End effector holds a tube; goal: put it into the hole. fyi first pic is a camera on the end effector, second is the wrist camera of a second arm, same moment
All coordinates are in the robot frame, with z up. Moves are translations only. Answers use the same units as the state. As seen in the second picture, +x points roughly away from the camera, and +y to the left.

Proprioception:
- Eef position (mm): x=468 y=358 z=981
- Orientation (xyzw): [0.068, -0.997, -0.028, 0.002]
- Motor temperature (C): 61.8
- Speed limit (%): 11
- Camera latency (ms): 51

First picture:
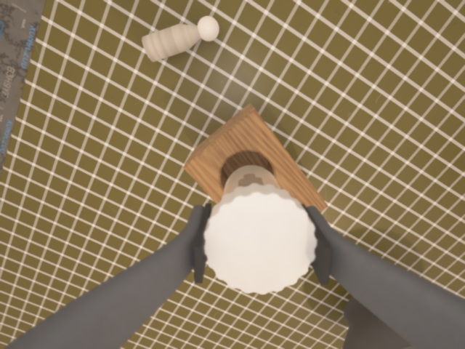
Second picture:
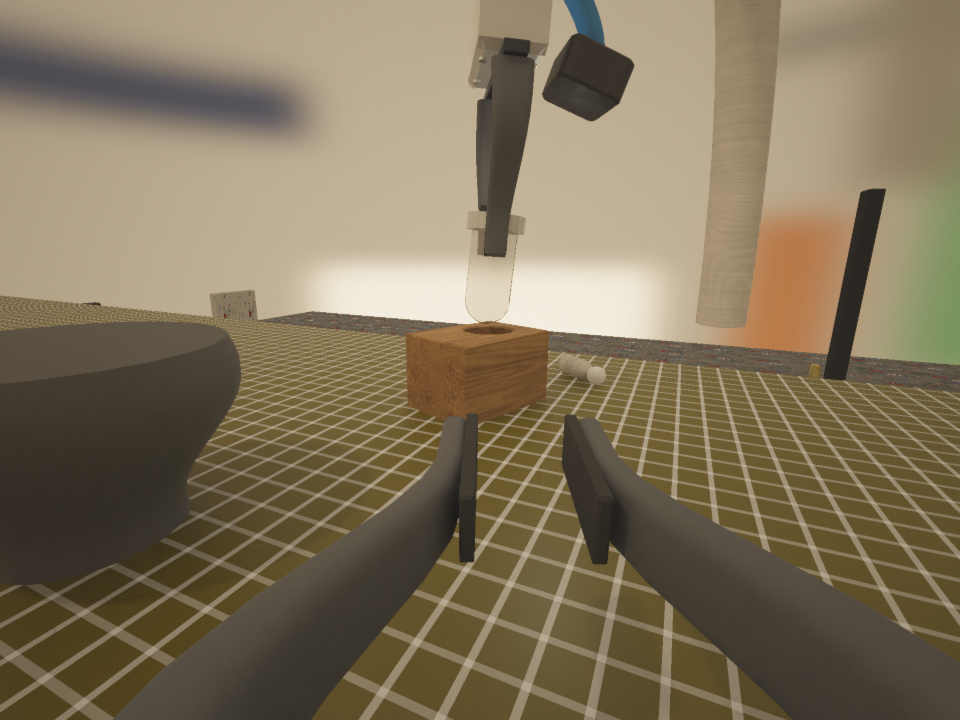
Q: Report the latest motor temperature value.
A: 61.8 C

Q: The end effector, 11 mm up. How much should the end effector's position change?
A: x=0 y=0 z=11
